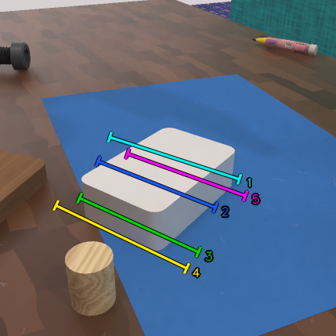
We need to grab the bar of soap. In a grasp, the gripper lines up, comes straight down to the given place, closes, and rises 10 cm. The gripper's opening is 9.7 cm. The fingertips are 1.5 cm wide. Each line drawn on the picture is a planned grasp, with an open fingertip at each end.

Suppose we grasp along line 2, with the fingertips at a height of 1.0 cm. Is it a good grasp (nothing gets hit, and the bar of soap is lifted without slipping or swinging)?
Yes
